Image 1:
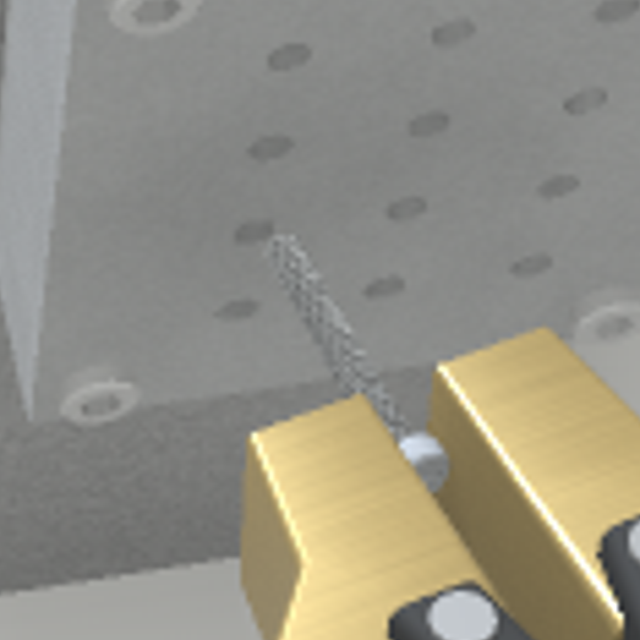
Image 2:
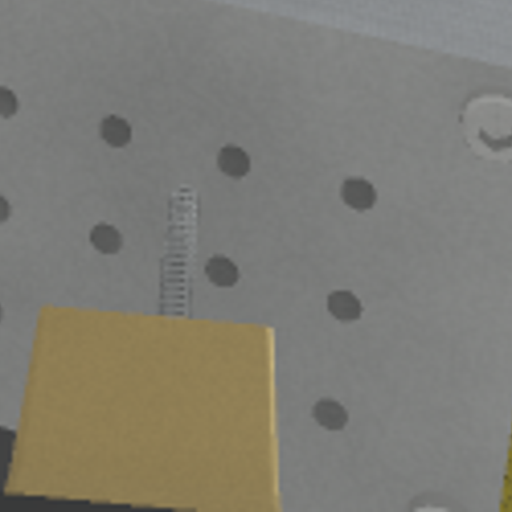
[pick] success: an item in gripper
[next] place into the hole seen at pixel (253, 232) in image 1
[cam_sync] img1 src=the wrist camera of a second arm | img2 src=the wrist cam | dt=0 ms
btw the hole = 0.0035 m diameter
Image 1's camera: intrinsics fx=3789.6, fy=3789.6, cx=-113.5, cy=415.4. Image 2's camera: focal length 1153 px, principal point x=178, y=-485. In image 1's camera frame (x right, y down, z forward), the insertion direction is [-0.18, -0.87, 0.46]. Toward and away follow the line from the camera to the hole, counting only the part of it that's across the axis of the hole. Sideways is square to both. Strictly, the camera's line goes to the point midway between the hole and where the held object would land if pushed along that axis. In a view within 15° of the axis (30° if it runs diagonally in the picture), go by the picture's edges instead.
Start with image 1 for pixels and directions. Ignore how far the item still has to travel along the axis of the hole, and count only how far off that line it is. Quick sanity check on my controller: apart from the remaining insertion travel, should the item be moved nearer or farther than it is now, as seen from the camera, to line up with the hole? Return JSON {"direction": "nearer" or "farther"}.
{"direction": "farther"}

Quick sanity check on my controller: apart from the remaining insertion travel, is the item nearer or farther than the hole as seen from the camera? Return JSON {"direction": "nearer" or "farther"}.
{"direction": "nearer"}

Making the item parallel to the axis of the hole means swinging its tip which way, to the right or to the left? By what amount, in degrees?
Right, 12 degrees

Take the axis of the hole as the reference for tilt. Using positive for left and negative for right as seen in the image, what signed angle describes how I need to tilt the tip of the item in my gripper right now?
-12°

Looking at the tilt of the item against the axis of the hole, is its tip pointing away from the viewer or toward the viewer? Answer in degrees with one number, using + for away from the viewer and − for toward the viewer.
+8

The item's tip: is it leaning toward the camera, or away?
away
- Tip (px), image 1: x=281, y=246
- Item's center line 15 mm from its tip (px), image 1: x=362, y=388
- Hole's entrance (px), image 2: x=115, y=131
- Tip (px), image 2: x=184, y=196
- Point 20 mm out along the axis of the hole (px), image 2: x=47, y=276
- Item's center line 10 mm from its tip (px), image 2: x=175, y=294
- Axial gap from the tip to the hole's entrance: 6.8 mm
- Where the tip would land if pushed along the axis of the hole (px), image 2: x=200, y=150
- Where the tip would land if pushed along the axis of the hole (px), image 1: x=261, y=172
